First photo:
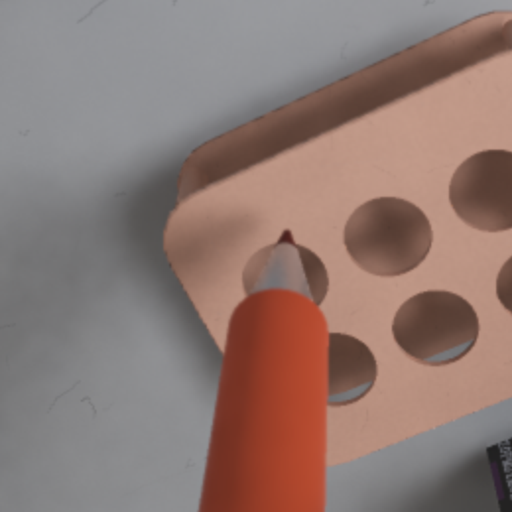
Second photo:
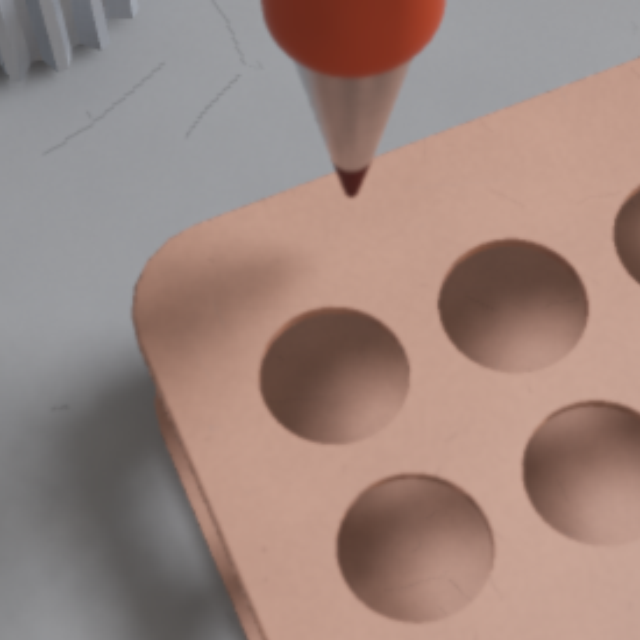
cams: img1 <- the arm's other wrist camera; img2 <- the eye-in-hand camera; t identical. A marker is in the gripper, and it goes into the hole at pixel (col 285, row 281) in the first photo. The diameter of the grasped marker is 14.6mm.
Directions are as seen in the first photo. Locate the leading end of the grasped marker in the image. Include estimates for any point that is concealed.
(287, 232)

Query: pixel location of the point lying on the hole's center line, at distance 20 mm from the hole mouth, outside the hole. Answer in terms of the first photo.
(282, 340)

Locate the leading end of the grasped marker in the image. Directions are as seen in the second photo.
(351, 190)

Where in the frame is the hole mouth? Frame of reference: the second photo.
(334, 374)

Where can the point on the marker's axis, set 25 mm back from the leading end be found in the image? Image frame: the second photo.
(353, 32)

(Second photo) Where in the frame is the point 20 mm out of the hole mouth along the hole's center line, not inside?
(338, 278)

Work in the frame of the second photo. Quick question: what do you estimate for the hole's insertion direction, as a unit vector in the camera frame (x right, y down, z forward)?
[0.03, 0.30, 0.95]

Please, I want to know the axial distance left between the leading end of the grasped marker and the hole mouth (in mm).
10.7 mm

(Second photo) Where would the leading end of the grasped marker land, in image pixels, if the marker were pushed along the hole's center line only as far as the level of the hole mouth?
(348, 246)

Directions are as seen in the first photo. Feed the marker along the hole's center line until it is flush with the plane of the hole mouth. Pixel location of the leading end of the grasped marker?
(288, 205)

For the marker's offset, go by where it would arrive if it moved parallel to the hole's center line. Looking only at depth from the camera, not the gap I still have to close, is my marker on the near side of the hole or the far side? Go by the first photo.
It's on the near side.

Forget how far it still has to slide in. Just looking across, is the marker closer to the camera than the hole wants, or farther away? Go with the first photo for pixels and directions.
closer

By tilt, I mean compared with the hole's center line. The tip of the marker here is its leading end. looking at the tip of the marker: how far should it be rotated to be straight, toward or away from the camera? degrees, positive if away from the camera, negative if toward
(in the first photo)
+3°

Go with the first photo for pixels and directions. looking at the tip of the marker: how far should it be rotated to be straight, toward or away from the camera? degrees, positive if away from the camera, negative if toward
+3°

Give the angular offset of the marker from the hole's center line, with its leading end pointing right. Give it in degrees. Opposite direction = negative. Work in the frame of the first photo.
1

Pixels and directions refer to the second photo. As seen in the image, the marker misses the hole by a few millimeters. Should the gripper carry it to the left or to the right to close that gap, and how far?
To the left, 0.8 mm
